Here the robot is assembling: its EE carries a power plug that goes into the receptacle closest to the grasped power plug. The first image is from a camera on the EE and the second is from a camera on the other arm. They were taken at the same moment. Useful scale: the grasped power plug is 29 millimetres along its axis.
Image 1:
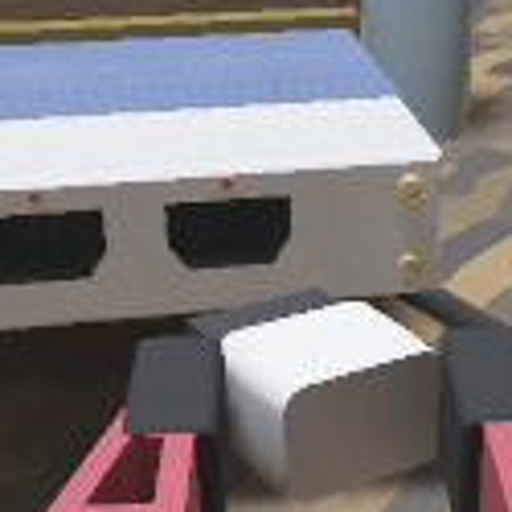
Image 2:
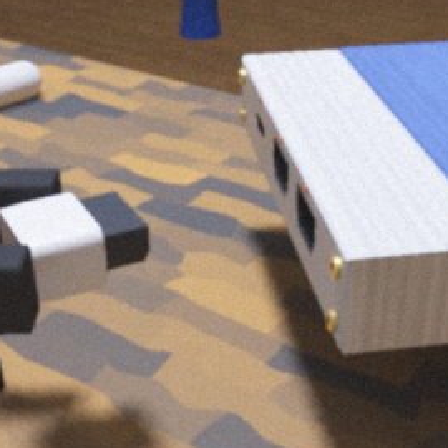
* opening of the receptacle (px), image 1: (229, 233)
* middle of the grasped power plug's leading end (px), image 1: (254, 340)
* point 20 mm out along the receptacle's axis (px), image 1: (244, 281)
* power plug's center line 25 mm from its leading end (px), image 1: (348, 412)
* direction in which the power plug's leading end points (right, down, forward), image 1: [-0.54, -0.40, 0.74]
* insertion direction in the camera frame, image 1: [-0.22, -0.49, 0.84]
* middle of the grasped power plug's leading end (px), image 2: (133, 227)
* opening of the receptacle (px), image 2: (305, 220)
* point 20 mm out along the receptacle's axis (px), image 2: (226, 227)
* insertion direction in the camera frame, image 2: [0.99, -0.09, 0.13]
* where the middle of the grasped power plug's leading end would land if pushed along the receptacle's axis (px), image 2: (304, 213)
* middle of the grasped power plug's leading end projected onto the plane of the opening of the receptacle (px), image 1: (220, 227)
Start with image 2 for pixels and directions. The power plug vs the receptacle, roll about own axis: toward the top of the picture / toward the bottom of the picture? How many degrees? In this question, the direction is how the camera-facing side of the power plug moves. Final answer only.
0°
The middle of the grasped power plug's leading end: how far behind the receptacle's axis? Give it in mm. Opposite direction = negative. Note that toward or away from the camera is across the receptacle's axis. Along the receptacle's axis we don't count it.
0.7
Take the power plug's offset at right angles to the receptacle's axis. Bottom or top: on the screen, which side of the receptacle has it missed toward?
top
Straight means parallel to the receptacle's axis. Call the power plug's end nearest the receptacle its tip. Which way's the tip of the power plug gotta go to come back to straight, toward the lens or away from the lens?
Toward
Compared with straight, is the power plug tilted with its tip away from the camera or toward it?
It's tilted with its tip away from the camera.
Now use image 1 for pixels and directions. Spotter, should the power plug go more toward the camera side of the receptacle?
No
